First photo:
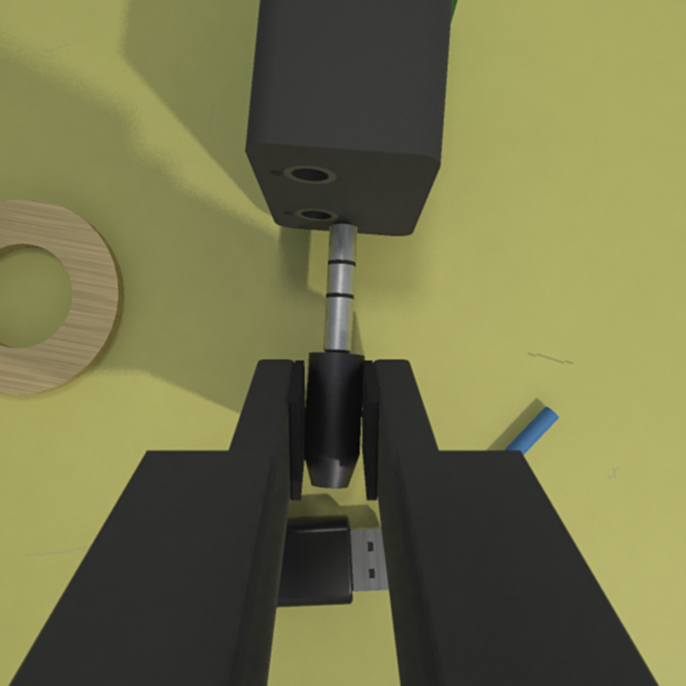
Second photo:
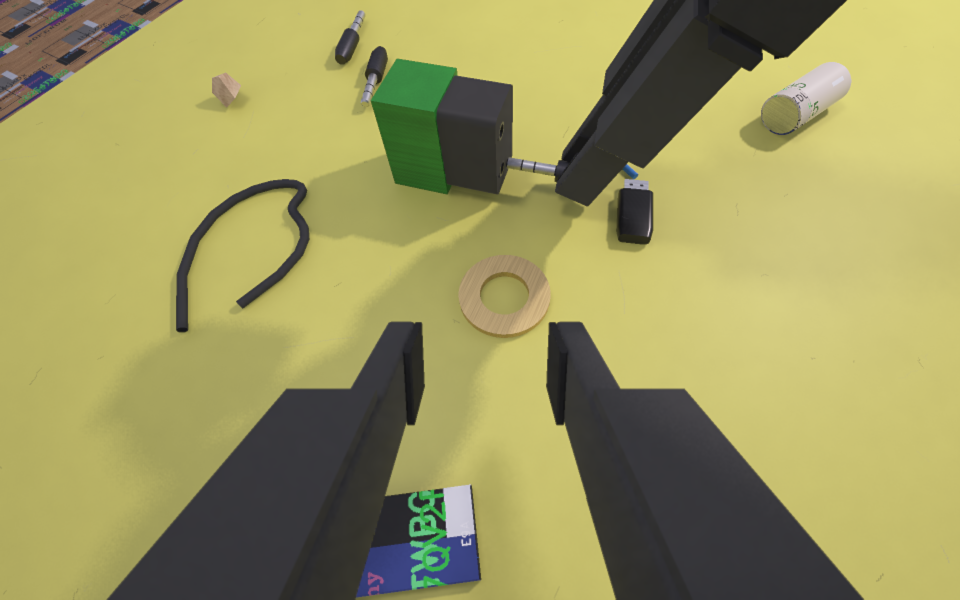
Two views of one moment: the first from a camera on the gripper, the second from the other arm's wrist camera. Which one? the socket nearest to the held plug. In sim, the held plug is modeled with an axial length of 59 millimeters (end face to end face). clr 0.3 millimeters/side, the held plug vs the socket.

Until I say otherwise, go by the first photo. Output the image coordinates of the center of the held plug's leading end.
(343, 223)

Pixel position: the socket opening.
(316, 214)

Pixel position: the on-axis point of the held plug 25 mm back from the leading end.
(338, 332)

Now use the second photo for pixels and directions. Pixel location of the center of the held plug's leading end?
(506, 162)

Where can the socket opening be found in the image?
(502, 168)

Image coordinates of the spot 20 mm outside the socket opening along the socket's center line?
(535, 174)

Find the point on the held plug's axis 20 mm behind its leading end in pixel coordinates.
(539, 168)

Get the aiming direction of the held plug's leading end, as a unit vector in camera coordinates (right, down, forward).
[-0.96, -0.21, 0.17]

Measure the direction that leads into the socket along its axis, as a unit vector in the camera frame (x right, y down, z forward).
[-0.95, -0.24, 0.18]

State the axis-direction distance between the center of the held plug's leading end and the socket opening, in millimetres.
1

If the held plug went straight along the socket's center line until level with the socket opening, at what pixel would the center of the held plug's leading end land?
(505, 162)

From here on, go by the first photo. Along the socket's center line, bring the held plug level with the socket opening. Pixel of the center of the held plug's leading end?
(344, 218)

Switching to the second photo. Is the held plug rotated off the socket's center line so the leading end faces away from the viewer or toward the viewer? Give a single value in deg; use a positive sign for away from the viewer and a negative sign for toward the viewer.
-1.1

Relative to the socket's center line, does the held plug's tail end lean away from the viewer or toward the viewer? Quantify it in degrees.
1.1° away

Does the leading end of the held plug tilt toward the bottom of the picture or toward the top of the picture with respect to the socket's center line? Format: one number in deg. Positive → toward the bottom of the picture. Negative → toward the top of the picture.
1.2

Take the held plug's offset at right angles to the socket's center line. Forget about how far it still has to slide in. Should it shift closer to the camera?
Yes

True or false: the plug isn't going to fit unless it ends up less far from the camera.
True
